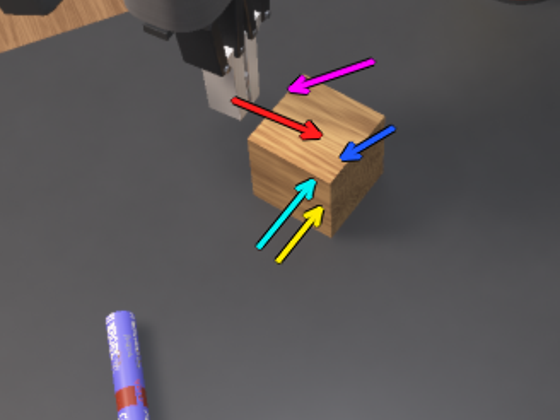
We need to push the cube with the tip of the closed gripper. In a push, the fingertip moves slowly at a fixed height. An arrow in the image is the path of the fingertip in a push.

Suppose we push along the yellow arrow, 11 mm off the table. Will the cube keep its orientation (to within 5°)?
No.
